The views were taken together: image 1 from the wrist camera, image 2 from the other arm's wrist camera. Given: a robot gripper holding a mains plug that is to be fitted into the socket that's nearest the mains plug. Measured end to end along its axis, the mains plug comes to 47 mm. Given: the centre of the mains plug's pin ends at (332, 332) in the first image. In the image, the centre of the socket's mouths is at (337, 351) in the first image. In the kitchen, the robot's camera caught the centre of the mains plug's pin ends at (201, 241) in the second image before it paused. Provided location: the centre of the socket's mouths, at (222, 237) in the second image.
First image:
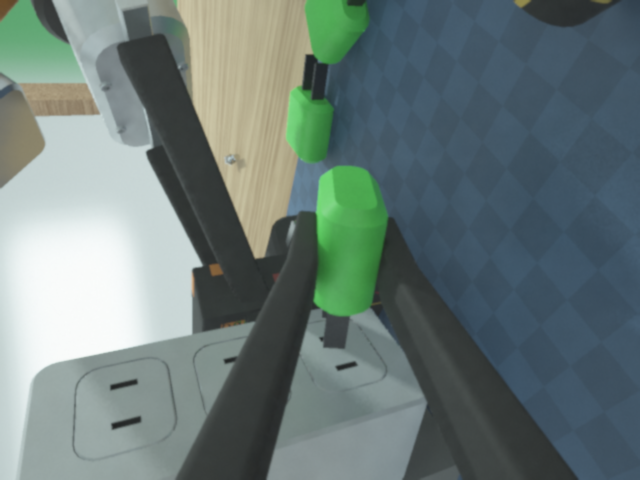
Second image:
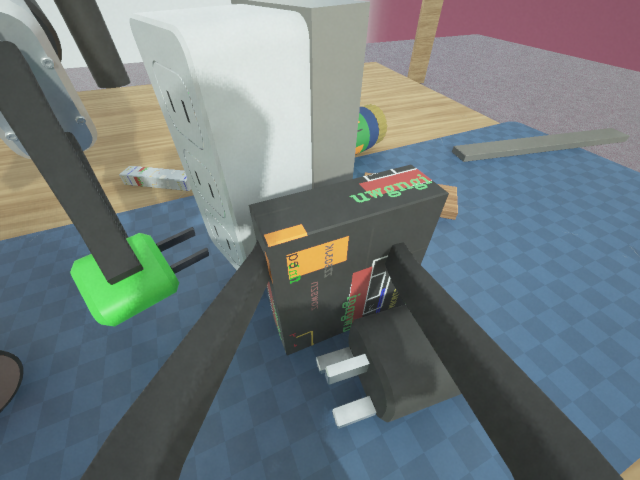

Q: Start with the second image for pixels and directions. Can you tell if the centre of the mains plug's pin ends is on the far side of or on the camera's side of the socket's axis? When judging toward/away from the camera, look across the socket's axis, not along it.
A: camera's side

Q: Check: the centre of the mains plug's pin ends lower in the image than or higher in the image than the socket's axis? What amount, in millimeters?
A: higher, 3.0 mm

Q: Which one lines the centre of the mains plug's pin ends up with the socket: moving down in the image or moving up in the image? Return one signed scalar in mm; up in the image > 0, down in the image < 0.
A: -3.0

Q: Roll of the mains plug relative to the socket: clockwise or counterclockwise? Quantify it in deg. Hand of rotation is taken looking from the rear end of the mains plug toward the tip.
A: clockwise, 21.6 degrees

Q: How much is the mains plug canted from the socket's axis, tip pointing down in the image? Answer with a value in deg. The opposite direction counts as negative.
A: 0.0

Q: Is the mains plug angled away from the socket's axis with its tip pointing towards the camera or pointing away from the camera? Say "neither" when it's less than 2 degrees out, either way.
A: neither

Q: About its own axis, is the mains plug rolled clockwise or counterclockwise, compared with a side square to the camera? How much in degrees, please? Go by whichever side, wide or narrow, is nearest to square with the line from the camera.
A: counterclockwise, 27.5 degrees
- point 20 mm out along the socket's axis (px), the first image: (345, 300)
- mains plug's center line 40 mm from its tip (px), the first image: (349, 212)
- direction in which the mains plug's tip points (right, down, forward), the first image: [-0.09, 0.85, 0.51]
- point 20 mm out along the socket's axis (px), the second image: (182, 257)
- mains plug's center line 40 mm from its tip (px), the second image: (107, 287)
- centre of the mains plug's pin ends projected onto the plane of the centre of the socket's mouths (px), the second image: (219, 231)
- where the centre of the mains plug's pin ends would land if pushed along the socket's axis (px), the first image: (329, 355)
